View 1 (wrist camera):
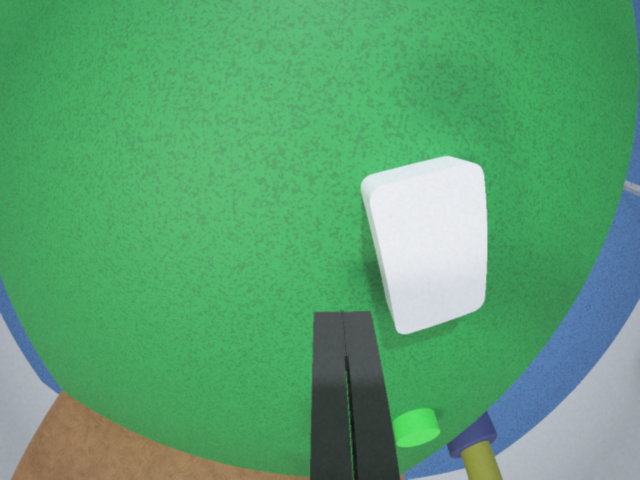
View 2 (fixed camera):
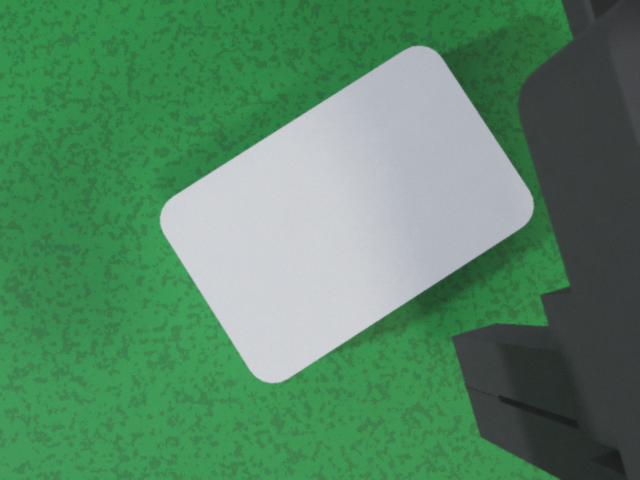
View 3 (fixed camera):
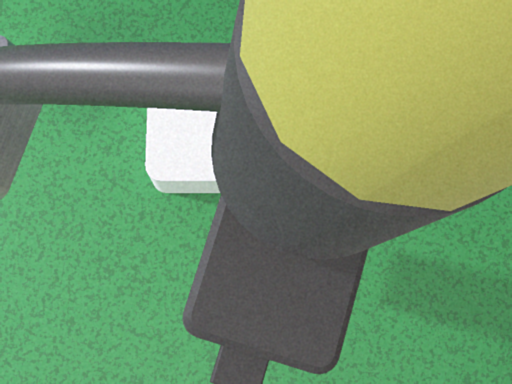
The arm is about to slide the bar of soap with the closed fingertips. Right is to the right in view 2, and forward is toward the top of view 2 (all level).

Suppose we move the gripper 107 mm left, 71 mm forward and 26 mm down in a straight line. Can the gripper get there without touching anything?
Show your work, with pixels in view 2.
Path of the gripper's tip: (487, 379) to (101, 125)
Height above the table: 44 mm to 18 mm
After 82 mm, a finger hits the bar of soap at (255, 209).
Answer: No.
